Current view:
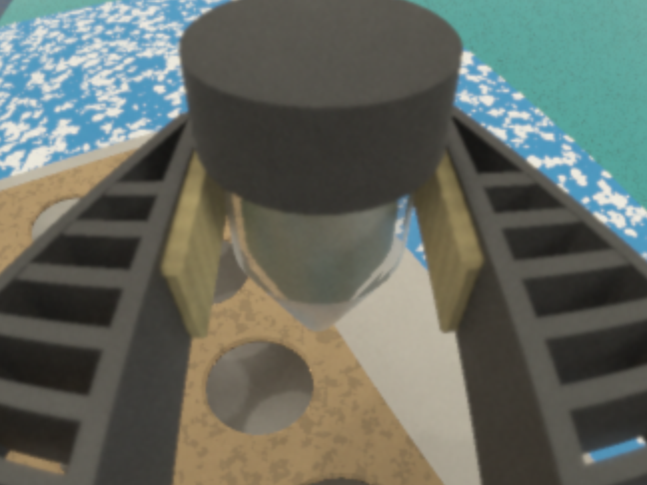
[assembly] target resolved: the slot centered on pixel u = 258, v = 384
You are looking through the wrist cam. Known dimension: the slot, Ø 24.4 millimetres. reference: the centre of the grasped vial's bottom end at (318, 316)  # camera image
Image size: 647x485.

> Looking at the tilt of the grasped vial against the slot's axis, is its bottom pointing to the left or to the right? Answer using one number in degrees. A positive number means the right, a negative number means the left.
-1
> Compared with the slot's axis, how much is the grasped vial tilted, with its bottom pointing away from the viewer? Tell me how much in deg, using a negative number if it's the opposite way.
+1
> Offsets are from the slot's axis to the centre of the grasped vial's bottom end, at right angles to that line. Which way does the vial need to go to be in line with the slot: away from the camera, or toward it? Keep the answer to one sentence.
It needs to go away from the camera.
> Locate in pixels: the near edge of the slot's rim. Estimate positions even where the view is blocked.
(264, 433)
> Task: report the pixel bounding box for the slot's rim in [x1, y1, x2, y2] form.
[204, 338, 313, 433]
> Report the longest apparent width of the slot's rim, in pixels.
109 px
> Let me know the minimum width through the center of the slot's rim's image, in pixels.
94 px
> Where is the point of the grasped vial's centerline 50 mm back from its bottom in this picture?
(320, 31)
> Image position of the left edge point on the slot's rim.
(204, 389)
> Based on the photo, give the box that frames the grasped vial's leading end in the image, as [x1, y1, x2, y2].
[300, 302, 335, 331]
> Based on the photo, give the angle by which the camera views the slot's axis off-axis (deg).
26 deg
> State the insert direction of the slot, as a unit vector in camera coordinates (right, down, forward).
[0.03, 0.81, 0.58]
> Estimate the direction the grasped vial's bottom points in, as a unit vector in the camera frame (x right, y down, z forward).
[0.00, 0.81, 0.59]
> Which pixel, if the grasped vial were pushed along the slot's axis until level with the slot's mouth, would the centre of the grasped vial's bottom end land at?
(320, 393)
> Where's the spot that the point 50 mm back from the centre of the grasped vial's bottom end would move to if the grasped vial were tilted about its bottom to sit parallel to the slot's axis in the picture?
(307, 28)
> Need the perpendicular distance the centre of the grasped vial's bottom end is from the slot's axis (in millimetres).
14.0 mm
